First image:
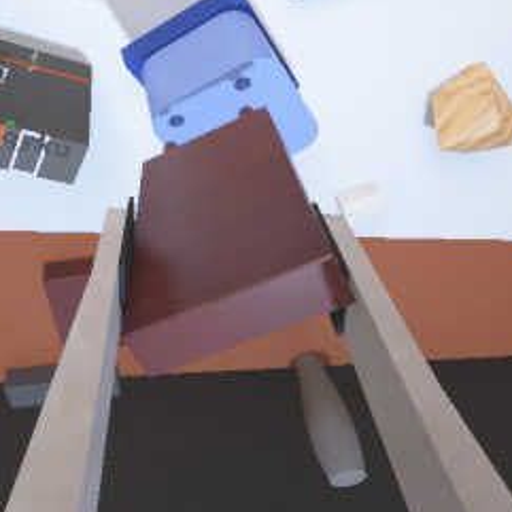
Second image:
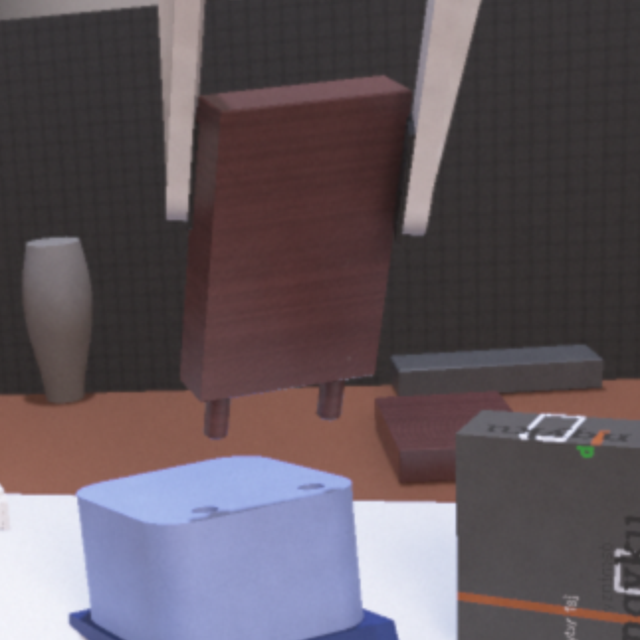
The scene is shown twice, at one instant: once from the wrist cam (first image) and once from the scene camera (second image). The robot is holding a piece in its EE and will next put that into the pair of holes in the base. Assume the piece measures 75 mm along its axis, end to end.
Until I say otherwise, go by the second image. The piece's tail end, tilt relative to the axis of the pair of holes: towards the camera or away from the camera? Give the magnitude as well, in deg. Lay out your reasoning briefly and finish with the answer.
If it were straight, the piece would be seen about 79° from end-on
It's seen about 61° from end-on
Its tail end leans 79 - 61 = 18° towards the camera, so its tip points away from the camera
Answer: Towards, 18 deg
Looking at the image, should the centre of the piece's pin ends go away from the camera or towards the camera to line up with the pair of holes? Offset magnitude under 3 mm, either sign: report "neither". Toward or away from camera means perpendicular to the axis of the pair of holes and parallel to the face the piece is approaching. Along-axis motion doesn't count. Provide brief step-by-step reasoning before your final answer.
The second image: tip at [272, 425], pair of holes at [258, 498]
The first image: tip at [208, 130], pair of holes at [209, 102]
Let g be the gap along the axis, d the offset away from the second image's camera, and s the offset to the right in the second image
s ≈ 4.6 mm
In the second image it looks 15.7 mm out along the axis: 0.97 g + 0.23 d = 15.7
In the first image it looks 8.3 mm out along the axis: 0.69 g + 0.69 d - 0.19 s = 8.3
Solving: g = 17.1 mm, d = -3.8 mm
Answer: Away
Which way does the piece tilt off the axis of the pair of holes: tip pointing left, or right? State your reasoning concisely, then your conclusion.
Tip at [272, 425]
50 mm back along its center line: [293, 212]
If it were straight, that would be at [249, 198]
The difference has a component of 40.2 px right
At about 4.88 px/mm, that's 40.2 / 4.88 = 8.2 mm
Its tail end leans asin(8.2 / 50) = 9° that way, so its tip points left
Answer: Left
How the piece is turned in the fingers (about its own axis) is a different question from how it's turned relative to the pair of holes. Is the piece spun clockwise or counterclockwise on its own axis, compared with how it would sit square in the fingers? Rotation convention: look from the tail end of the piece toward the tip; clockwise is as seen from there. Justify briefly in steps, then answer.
Across its tip, its midline runs from [204, 436] to [338, 414]
Square in the fingers, that would run from [198, 418] to [348, 431]
So it's rolled about 28° counterclockwise
Answer: Counterclockwise
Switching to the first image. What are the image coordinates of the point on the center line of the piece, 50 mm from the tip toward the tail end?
[222, 230]
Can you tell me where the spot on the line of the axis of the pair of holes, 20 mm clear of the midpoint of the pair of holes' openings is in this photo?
[224, 143]
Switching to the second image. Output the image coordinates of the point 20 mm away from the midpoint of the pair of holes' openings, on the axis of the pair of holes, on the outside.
[249, 411]
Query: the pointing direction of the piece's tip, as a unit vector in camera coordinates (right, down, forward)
[0.02, 0.87, 0.50]
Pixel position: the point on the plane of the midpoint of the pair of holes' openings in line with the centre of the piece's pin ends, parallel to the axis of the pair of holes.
[279, 500]
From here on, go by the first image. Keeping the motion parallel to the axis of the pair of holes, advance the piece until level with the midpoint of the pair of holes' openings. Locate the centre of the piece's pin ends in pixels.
[196, 96]
